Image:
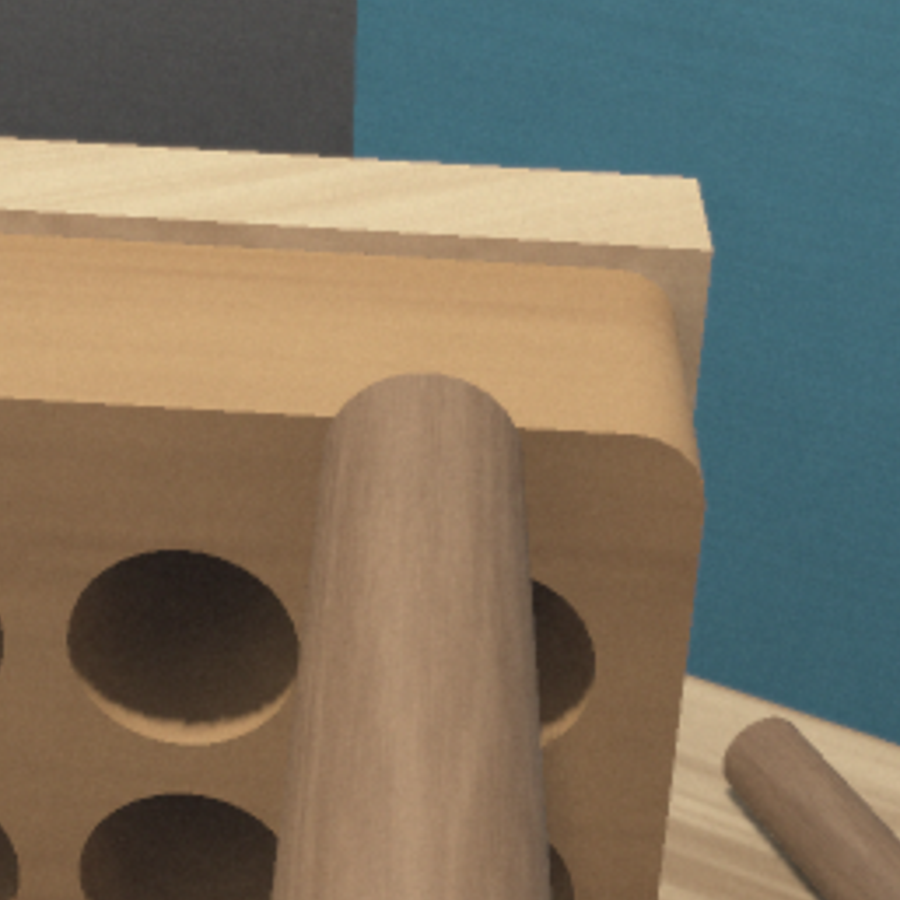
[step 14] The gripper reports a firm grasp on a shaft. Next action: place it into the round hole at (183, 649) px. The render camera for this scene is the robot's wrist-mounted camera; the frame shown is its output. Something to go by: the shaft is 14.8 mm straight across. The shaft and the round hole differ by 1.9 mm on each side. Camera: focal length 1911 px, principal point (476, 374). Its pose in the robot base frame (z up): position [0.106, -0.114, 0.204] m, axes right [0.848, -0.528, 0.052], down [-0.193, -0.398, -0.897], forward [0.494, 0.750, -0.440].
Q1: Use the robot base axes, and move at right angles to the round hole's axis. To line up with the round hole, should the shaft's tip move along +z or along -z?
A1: -z
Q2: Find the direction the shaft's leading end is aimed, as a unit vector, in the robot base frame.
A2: [0.52, 0.86, 0.04]
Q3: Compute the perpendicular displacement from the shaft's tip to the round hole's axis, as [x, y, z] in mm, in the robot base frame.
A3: [-15.5, 10.2, -20.2]
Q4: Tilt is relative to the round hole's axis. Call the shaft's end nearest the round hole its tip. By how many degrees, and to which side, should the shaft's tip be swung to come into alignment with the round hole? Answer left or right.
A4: 3 degrees, right
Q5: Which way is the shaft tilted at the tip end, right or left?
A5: Left
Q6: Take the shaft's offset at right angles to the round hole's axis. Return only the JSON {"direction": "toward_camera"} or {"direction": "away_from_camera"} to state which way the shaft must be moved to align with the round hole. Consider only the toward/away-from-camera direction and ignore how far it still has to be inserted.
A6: {"direction": "away_from_camera"}
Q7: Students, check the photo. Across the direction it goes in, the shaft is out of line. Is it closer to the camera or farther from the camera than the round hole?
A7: Closer
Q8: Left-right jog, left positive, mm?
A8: 15.0 mm
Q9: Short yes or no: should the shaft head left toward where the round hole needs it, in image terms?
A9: Yes
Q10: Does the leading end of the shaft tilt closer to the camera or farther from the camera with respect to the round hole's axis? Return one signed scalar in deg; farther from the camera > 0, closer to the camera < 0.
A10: -2
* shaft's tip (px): (422, 460)
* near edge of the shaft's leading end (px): (443, 374)
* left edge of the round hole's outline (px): (67, 626)
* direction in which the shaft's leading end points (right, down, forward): [-0.01, -0.48, 0.88]
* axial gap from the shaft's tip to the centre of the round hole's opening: 3.2 mm
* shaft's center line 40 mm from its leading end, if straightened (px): (385, 809)
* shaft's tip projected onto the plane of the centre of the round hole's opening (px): (425, 439)
